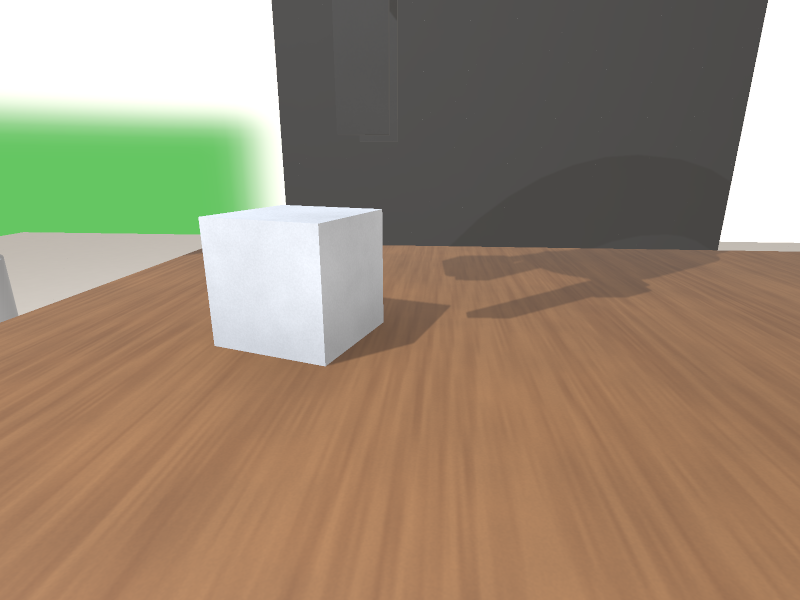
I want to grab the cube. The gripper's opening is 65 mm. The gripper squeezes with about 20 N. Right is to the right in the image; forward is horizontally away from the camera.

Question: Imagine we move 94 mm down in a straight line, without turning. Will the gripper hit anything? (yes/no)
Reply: yes
